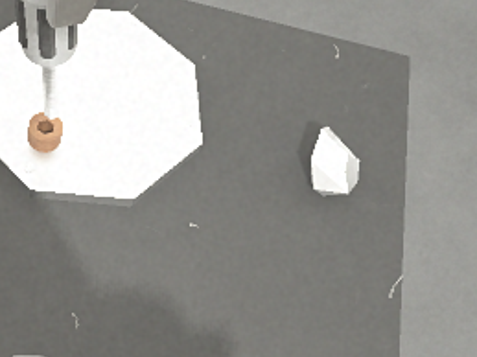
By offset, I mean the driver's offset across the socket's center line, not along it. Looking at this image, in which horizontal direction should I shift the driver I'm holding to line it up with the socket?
To the left.
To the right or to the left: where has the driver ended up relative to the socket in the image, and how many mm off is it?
To the right, 1.7 mm
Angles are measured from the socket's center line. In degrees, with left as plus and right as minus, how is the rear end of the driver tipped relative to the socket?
+5°
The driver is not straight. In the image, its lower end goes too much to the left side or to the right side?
right
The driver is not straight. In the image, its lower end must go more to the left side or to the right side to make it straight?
left
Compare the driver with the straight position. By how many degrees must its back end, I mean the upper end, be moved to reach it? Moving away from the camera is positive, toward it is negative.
+8°
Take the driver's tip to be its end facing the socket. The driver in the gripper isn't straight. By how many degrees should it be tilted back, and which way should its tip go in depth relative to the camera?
8°, tip toward the camera
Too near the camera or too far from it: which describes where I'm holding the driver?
Too near the camera.
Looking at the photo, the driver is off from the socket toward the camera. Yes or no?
Yes
